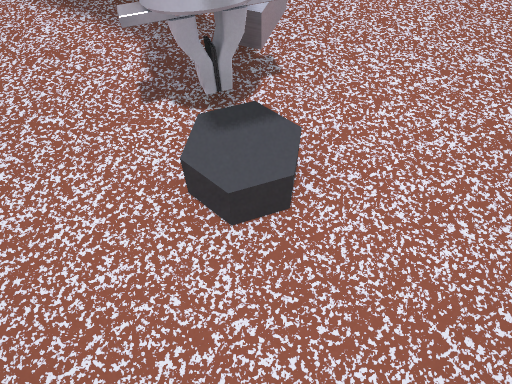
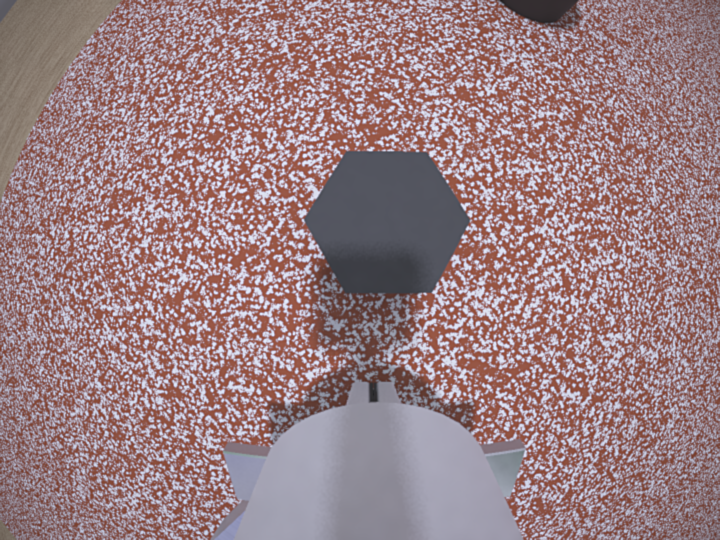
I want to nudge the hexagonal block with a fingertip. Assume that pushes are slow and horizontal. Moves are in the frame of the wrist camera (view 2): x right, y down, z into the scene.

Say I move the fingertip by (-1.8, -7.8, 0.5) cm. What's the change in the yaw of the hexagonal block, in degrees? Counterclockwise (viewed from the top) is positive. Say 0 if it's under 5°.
-43

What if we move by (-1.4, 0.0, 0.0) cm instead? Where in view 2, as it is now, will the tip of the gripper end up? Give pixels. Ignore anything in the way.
(341, 402)

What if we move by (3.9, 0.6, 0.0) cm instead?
(458, 409)
